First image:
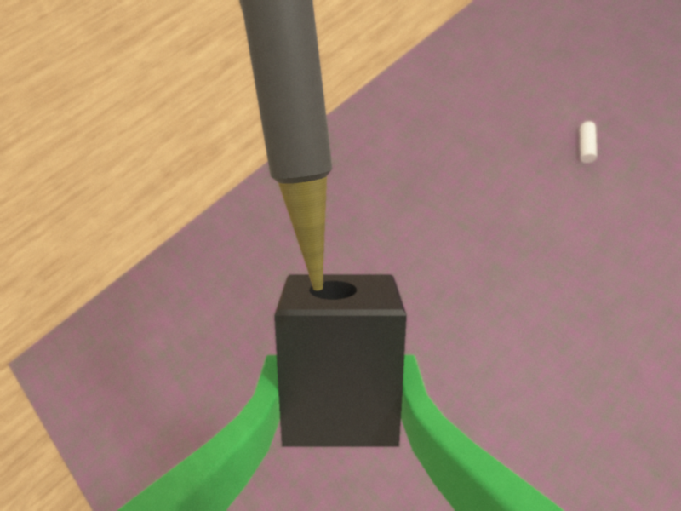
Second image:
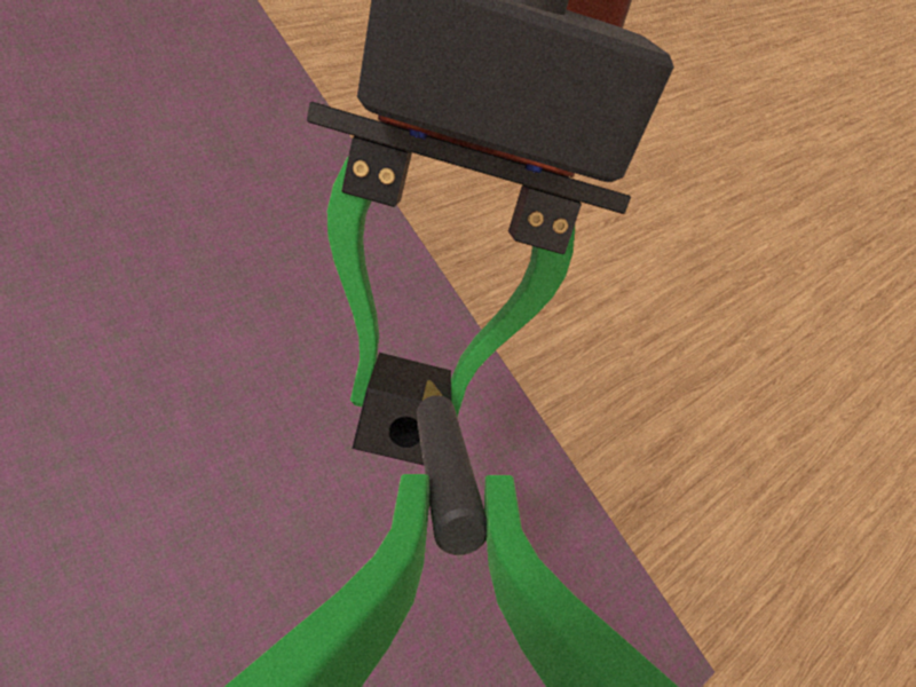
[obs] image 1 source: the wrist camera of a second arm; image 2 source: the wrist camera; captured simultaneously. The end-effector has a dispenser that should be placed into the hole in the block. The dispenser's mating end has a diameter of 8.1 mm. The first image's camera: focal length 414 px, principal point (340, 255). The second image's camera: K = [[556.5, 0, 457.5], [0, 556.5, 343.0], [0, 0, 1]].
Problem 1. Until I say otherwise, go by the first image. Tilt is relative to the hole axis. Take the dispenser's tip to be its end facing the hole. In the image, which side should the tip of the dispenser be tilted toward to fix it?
Left
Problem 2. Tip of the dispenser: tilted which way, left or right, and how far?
6° to the right
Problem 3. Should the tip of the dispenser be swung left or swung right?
It should be swung left.
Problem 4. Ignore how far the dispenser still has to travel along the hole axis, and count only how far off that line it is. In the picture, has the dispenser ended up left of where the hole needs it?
Yes
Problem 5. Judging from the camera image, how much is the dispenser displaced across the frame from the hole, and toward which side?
3.0 mm toward the left
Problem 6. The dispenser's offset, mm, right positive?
-3.0 mm
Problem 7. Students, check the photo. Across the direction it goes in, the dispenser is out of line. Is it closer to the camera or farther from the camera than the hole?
Closer
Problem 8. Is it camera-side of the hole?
Yes.
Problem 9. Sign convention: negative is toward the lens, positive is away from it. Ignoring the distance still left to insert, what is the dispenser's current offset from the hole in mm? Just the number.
-22.7
